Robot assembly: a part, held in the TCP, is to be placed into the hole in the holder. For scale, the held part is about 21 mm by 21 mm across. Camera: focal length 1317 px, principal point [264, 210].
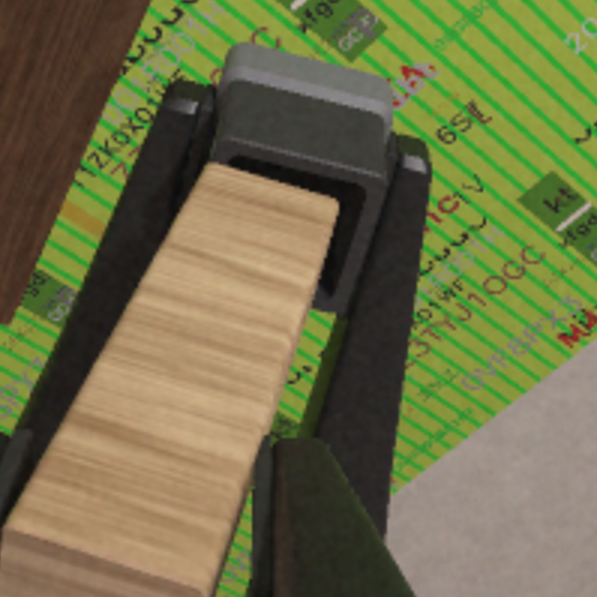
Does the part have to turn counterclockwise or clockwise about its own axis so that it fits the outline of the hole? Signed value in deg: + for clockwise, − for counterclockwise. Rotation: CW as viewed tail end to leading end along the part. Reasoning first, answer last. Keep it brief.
Across its leading end, its midline runs from [193, 218] to [324, 257]
Matched to the hole, that would run from [193, 216] to [324, 259]
So it's rolled about 1° counterclockwise
Final answer: 1
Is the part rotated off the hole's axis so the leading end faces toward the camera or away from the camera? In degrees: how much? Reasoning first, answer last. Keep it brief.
If it were straight, the part would be seen about 31° from end-on
It's seen about 31° from end-on
Its tail end leans 31 - 31 = 0°
Final answer: 0 deg
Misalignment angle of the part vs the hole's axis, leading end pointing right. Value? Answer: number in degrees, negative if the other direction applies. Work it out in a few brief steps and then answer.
Leading end at [258, 237]
50 mm back along its center line: [172, 437]
If it were straight, that would be at [229, 451]
The difference has a component of 58.5 px left
At about 8.33 px/mm, that's 58.5 / 8.33 = 7.0 mm
Its tail end leans asin(7.0 / 50) = 8° that way, so its leading end points right
Final answer: 8
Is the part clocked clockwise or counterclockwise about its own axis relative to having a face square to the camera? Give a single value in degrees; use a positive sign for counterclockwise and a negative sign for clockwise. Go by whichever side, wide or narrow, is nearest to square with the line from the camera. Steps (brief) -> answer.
Across its leading end, its midline runs from [193, 218] to [324, 257]
Square to the camera, that would run from [195, 210] to [322, 265]
So it's rolled about 8° counterclockwise
Final answer: 8
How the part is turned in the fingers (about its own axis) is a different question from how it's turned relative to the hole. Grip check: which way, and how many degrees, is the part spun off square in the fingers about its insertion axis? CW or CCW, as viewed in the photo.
CW 11°
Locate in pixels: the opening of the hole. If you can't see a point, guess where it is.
[282, 229]
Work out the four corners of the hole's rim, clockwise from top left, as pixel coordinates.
[230, 152], [369, 187], [332, 302], [199, 270]
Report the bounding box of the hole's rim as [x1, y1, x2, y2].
[199, 152, 369, 302]
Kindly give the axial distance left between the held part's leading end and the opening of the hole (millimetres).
4.4 mm
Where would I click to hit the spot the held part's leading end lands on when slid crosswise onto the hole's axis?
[281, 244]
